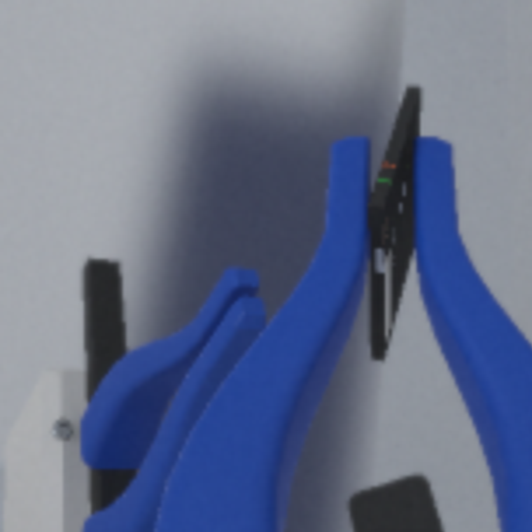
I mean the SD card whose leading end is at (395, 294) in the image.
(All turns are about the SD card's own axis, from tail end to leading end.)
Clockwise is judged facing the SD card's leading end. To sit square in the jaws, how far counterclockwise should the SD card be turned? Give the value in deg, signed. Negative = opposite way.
-12.7
